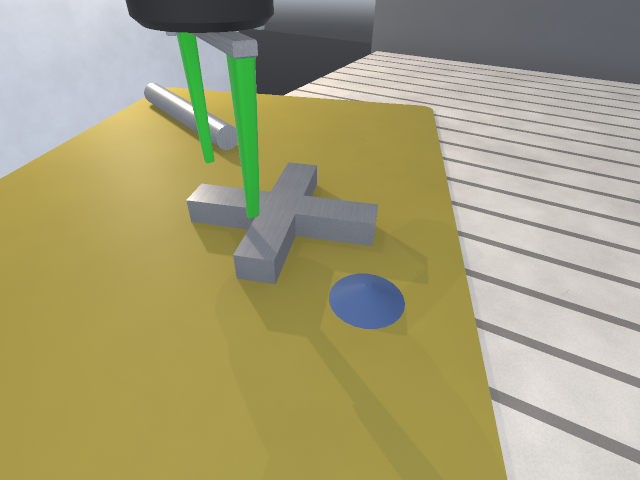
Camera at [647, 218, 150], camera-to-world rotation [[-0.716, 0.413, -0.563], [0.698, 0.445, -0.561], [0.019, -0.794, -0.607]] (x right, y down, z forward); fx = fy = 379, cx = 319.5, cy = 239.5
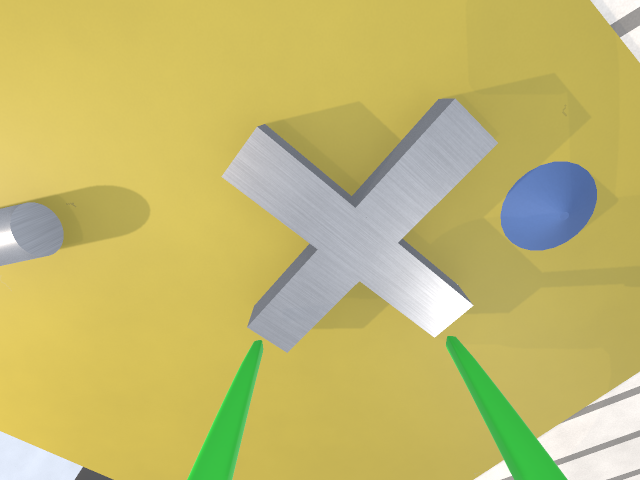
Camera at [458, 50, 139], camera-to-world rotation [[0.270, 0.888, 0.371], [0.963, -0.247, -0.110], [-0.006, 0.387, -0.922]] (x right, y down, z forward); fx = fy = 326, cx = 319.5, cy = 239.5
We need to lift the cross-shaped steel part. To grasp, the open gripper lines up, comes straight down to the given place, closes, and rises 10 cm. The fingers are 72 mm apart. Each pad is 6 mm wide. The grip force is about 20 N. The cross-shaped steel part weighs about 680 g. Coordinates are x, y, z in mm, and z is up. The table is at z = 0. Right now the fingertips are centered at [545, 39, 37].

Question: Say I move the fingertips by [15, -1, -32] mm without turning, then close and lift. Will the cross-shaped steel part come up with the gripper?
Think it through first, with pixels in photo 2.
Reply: Open fingertips: [282, 324] and [425, 321]
Their height above the table: 4 mm
Way in: a finger hits the cross-shaped steel part at [277, 337].
Answer: No.
